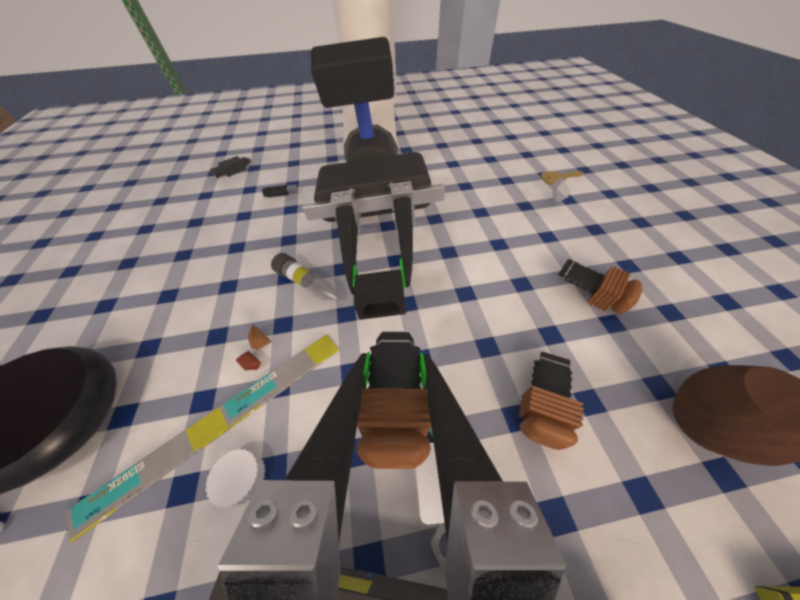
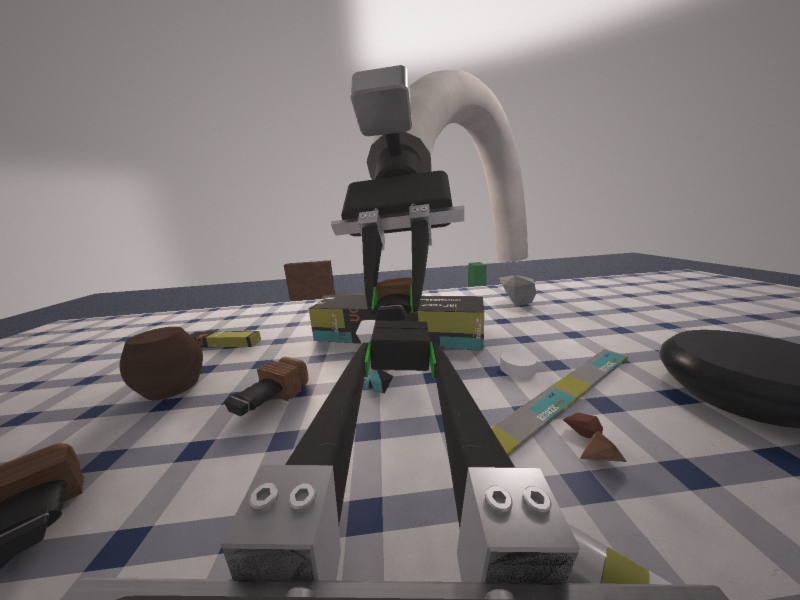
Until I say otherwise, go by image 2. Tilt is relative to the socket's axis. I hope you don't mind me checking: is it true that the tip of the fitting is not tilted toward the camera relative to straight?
No
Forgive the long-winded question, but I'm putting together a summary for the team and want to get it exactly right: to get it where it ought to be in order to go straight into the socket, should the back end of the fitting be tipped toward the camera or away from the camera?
Toward
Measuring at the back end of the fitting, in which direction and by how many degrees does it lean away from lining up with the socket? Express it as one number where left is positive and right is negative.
-5°
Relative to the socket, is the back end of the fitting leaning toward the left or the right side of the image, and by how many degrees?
Toward the right side, 5 degrees
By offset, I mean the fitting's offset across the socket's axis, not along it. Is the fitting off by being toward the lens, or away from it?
Toward the lens, 2.2 mm.
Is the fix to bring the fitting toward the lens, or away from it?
Away from the lens, 2.2 mm.
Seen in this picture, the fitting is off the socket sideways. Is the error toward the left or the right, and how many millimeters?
Toward the left, 8.0 mm
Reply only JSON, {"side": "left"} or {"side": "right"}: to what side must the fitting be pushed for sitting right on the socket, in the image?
{"side": "right"}
